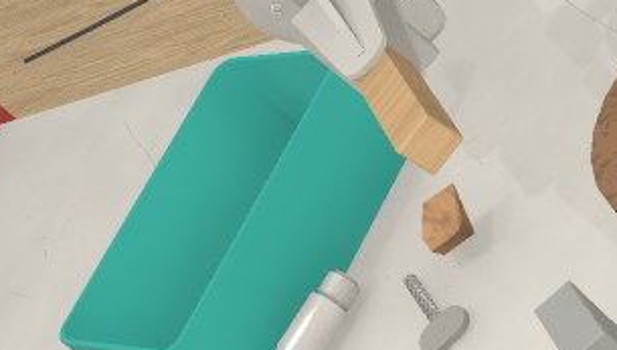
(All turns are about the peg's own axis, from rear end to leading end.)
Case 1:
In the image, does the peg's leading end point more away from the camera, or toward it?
toward
